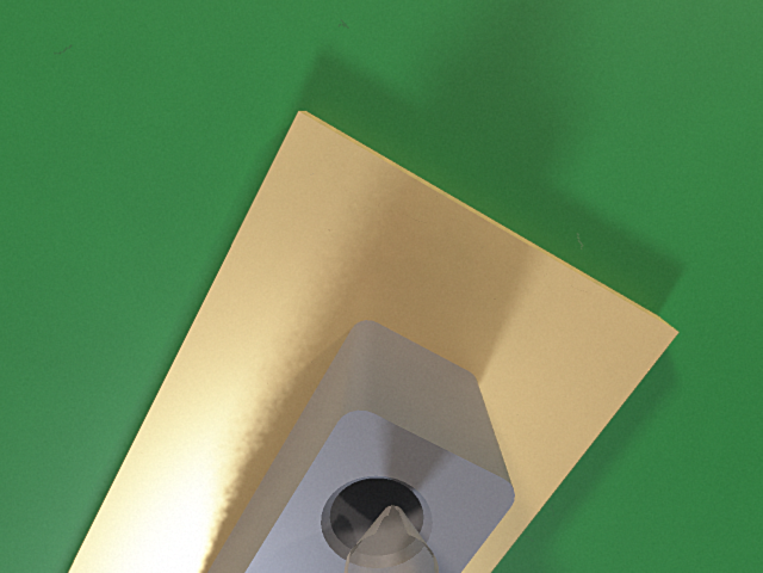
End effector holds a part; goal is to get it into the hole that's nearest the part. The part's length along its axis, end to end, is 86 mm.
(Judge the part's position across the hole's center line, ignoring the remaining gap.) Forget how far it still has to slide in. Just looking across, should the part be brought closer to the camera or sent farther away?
farther away

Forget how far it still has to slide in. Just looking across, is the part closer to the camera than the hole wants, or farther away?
closer

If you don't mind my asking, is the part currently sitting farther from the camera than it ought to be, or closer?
closer

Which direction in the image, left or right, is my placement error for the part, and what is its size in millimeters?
Right, 3.8 mm

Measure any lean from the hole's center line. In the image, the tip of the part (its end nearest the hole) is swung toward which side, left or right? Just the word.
right

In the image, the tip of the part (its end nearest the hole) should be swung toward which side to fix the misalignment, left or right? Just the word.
left
